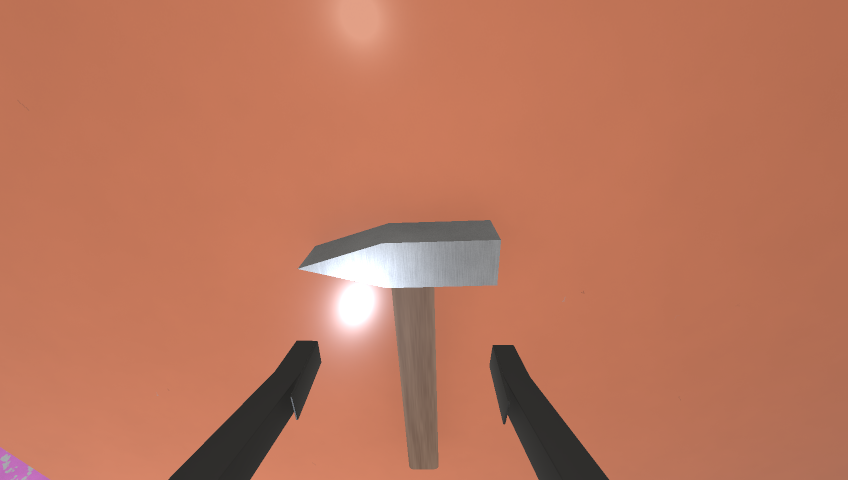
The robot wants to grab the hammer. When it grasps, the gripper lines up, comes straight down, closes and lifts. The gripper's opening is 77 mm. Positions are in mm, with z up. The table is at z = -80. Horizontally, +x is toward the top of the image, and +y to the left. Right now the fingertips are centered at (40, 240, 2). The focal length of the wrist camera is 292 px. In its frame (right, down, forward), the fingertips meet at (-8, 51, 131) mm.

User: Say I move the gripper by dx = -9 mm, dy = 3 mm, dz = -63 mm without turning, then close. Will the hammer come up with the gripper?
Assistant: Yes

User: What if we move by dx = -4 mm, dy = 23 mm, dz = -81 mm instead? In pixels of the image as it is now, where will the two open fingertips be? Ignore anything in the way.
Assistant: (326, 267) and (434, 269)

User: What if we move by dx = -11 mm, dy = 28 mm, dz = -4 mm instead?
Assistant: (267, 360) and (427, 364)

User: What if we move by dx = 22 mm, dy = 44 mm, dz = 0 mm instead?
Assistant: (206, 312) and (391, 316)
